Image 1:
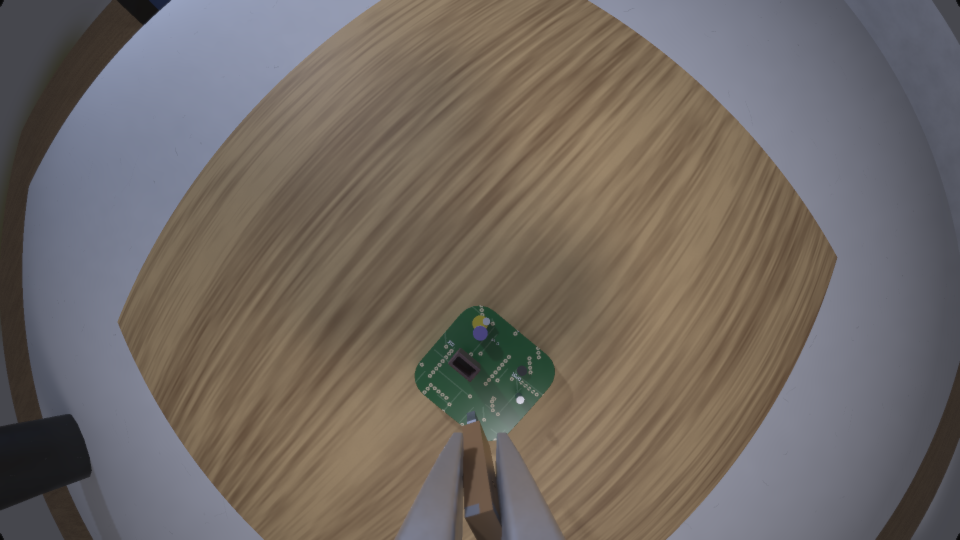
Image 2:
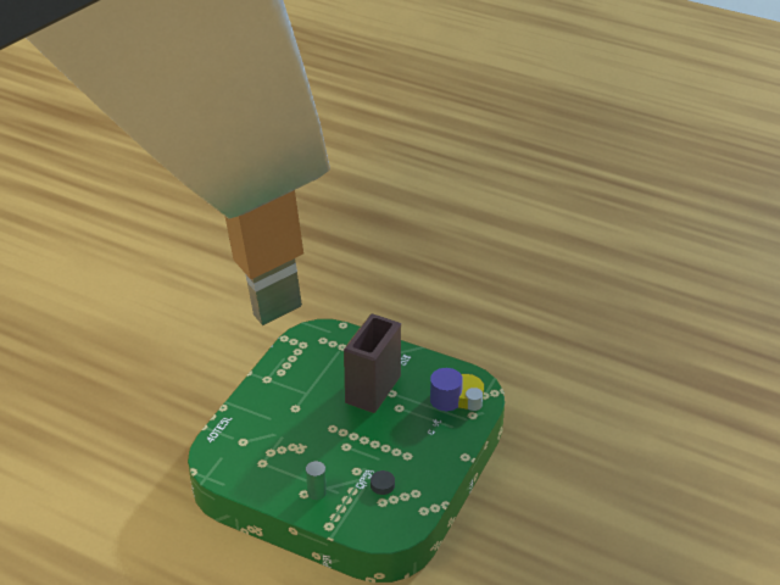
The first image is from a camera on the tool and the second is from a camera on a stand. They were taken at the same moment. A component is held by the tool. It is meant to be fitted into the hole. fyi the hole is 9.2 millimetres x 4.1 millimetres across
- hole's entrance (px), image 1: [464, 367]
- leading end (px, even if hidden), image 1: [474, 420]
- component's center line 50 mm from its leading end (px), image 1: [483, 503]
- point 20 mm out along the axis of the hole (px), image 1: [460, 377]
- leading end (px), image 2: [278, 311]
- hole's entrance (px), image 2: [372, 335]
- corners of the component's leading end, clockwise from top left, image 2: [254, 316], [292, 297], [301, 306], [262, 325]
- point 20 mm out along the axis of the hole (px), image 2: [372, 250]
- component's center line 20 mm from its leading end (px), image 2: [263, 225]
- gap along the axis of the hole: 1.32 cm
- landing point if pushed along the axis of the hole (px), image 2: [282, 366]
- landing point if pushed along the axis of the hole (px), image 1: [475, 410]
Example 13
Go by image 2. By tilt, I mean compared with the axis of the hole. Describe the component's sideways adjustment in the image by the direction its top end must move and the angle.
Right, 4°
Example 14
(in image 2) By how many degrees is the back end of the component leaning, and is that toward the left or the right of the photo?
4°, toward the left.
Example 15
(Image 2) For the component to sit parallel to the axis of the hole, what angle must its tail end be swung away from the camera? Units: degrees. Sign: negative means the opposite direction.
4
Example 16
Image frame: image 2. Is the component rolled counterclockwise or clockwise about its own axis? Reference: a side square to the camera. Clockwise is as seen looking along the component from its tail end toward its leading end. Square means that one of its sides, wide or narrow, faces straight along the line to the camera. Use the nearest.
counterclockwise
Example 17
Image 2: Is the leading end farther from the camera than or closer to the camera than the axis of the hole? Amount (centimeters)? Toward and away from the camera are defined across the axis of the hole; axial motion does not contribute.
closer, 0.74 cm
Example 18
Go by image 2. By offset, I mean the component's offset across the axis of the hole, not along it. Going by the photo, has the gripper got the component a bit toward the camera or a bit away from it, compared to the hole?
A bit toward the camera, 7.4 mm.
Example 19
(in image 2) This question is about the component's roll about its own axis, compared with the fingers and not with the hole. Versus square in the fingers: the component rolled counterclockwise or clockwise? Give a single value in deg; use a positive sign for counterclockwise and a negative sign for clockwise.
20
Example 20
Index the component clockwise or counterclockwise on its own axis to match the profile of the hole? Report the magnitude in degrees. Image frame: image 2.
counterclockwise, 30°
